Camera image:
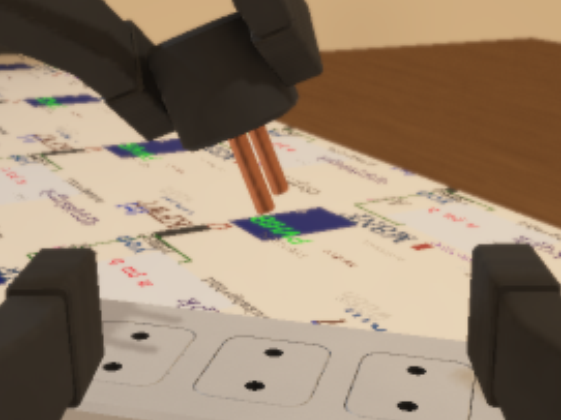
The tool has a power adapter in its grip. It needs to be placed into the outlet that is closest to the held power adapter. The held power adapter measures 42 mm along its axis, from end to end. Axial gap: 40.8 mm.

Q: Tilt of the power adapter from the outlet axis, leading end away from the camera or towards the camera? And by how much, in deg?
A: towards, 7 degrees
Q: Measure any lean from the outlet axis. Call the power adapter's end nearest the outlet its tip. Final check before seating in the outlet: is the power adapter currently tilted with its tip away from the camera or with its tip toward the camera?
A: It is tilted with its tip 7° toward the camera.
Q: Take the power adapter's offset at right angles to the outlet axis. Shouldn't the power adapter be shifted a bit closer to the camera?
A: Yes
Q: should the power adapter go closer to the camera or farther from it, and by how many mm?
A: closer to the camera, 5 mm
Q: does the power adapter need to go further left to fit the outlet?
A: yes
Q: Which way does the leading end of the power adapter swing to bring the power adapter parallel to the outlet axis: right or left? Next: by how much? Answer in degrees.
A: left, 23 degrees
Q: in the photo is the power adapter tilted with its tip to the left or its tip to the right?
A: right
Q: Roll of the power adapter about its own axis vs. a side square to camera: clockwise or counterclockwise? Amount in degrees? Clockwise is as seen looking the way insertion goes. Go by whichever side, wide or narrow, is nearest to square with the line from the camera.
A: clockwise, 15 degrees
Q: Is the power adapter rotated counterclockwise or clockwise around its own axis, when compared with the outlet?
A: counterclockwise
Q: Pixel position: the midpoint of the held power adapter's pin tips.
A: (274,202)
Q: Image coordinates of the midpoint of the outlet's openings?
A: (264,368)
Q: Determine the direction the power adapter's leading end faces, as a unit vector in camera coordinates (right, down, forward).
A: [0.37, 0.90, 0.25]
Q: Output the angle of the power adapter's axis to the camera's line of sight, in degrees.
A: 81 degrees
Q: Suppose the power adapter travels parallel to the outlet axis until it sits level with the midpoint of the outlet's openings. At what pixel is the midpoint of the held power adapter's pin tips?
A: (271,359)
